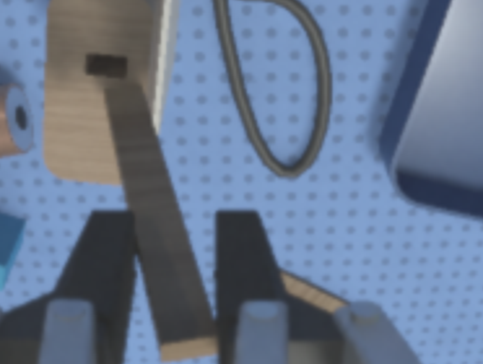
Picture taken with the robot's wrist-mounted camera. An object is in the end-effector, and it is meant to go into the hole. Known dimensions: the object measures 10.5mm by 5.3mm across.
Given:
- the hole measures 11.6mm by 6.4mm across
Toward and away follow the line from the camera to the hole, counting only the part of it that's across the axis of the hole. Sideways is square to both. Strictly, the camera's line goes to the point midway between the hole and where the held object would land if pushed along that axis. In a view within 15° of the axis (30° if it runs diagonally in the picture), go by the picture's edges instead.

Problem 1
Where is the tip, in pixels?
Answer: x=123, y=94

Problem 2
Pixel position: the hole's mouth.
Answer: x=106, y=65

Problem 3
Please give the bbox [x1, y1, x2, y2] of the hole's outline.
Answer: [84, 52, 128, 79]

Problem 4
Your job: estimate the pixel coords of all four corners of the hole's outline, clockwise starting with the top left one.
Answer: x=85, y=52, x=128, y=56, x=126, y=79, x=84, y=75

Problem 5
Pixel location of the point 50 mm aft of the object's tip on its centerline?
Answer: x=154, y=215

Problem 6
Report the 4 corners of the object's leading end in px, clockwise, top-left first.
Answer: x=103, y=88, x=142, y=84, x=142, y=101, x=104, y=104

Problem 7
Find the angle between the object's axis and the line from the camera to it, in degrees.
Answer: 31.5°

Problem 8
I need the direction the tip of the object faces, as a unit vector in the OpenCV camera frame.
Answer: [-0.22, -0.64, 0.74]

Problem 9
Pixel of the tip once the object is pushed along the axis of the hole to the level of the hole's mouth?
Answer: x=124, y=90

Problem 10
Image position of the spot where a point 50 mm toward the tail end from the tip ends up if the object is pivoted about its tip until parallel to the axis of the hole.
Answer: x=89, y=175

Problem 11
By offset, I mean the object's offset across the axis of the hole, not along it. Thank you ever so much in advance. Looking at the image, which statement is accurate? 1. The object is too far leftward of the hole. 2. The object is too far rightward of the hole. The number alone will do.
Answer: 2

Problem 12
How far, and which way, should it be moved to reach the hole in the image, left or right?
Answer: 7.6 mm left

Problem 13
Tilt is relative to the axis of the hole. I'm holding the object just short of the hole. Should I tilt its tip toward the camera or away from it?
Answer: Away from the camera.

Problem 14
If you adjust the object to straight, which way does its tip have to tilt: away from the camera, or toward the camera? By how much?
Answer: Away from the camera, 4.3 degrees

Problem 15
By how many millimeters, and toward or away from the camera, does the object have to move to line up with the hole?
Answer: 4.1 mm toward the camera.

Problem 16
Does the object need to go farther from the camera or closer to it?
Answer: Closer to the camera, by 4.1 mm.

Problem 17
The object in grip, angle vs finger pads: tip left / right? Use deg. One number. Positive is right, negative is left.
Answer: -12.6
